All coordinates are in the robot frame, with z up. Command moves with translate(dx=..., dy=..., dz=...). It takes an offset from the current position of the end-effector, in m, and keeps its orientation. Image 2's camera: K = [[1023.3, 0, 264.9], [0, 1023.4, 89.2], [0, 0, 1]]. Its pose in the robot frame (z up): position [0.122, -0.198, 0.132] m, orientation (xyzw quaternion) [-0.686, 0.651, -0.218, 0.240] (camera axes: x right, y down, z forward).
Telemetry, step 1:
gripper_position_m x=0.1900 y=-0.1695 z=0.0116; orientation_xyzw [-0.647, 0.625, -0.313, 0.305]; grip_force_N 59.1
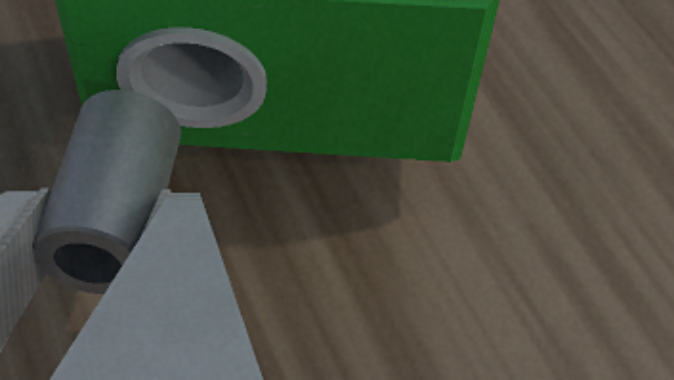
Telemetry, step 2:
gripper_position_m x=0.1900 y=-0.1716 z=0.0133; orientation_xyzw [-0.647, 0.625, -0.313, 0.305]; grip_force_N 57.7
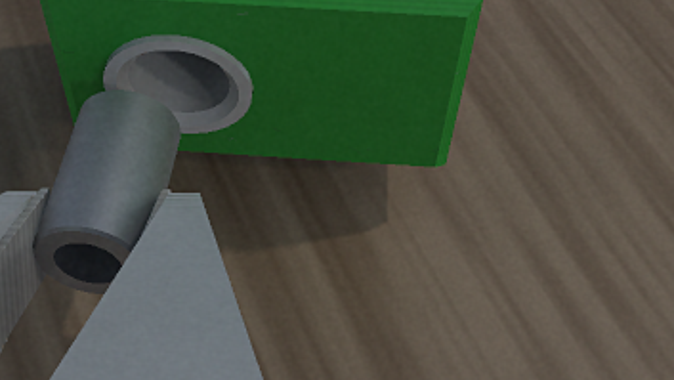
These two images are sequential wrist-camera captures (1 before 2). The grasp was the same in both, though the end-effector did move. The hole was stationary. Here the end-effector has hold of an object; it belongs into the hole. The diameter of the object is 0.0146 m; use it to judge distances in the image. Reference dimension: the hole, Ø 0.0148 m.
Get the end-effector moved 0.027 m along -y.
translate(dx=0.0000, dy=-0.0270, dz=0.0000)

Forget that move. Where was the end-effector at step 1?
x=0.1900 y=-0.1695 z=0.0116

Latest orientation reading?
[-0.647, 0.625, -0.313, 0.305]
